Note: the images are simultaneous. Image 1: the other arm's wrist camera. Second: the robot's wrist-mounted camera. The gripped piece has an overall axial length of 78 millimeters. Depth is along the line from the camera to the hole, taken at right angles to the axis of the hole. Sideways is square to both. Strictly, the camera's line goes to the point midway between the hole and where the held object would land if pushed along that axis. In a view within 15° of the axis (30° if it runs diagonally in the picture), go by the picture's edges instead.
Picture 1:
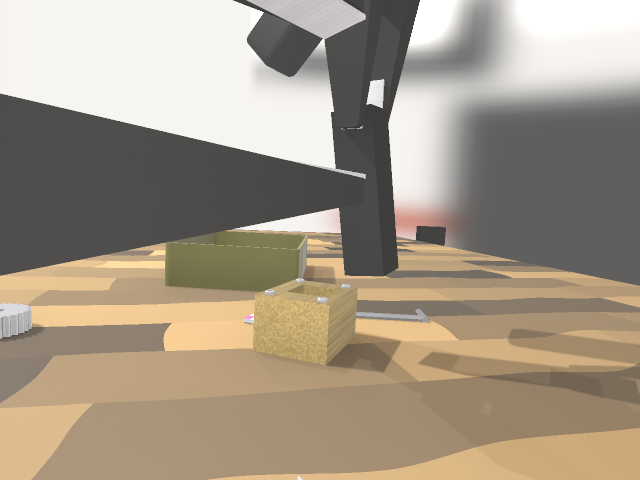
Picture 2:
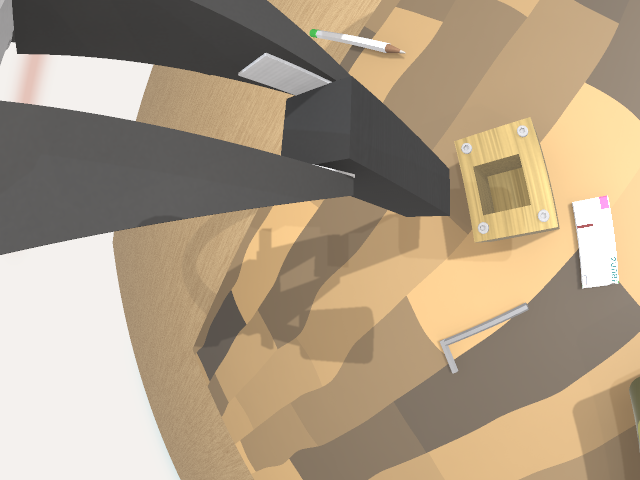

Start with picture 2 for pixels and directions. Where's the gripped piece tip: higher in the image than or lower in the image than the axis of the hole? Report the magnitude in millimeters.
lower, 16.7 mm
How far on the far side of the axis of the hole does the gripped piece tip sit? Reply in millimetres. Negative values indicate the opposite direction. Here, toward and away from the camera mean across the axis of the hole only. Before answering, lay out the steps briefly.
Picture 2: tip at x=427, y=193, hole at x=501, y=184
Picture 1: tip at x=372, y=271, hole at x=314, y=290
Let g be the gap along the axis, d the offset away from picture 2's camera, and s the offset downward in picture 2
s ≈ 16.7 mm
In picture 2 it looks 24.3 mm out along the axis: 0.26 g + 0.94 d - 0.21 s = 24.3
In picture 1 it looks 10.7 mm out along the axis: 0.98 g - 0.18 d + 0.12 s = 10.7
Solving: g = 13.6 mm, d = 25.8 mm
So: 25.8
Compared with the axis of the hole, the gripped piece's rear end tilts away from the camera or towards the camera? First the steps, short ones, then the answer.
Tip at x=427, y=193
50 mm back along its center line: x=373, y=158
If it were straight, that would be at x=357, y=174
The difference has a component of 8.6 px towards the camera
At about 2.55 px/mm, that's 8.6 / 2.55 = 3.4 mm
Its rear end leans asin(3.4 / 50) = 4° that way, so its tip points away from the camera
So: towards
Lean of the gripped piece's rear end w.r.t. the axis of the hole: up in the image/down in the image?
up
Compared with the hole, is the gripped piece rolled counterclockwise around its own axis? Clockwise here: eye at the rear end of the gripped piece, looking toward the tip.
no
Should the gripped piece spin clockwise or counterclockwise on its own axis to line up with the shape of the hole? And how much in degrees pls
counterclockwise, 9 degrees
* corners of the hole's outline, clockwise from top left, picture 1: x=286, y=291, x=303, y=284, x=341, y=289, x=327, y=297
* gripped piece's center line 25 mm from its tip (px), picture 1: x=368, y=222
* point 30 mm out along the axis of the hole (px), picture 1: x=317, y=234
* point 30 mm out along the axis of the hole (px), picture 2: x=483, y=171
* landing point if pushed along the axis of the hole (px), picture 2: x=440, y=196
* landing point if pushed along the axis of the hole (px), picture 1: x=370, y=298
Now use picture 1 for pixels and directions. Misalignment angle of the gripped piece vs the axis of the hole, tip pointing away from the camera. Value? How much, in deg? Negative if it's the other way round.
1
